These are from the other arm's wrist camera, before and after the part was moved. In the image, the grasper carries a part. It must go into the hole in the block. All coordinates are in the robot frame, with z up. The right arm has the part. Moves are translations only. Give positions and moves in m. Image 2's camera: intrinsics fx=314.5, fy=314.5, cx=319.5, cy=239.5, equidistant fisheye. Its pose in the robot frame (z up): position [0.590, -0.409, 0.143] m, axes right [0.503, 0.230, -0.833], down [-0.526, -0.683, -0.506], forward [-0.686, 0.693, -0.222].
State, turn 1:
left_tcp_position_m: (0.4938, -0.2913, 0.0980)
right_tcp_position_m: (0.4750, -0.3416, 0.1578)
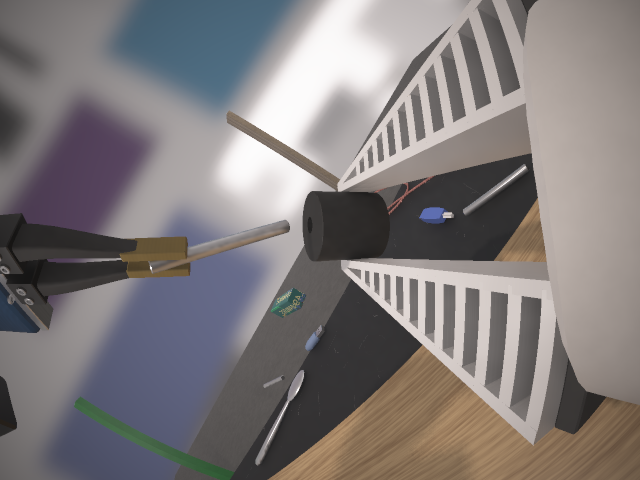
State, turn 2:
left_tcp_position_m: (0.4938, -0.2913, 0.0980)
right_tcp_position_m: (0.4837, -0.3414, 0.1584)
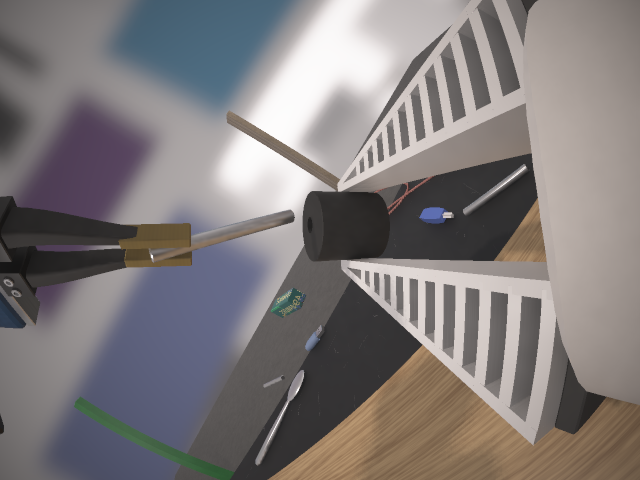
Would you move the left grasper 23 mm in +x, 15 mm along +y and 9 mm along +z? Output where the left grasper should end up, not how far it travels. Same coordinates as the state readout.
(0.5168, -0.2763, 0.1070)
